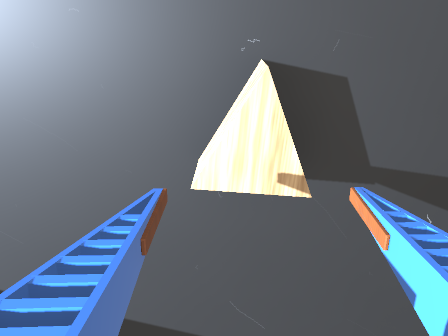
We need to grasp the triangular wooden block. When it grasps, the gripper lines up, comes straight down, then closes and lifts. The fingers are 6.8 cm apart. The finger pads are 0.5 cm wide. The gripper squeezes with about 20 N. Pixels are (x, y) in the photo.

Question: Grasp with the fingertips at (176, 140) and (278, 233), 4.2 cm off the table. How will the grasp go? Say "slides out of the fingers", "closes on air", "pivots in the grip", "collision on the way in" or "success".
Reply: closes on air
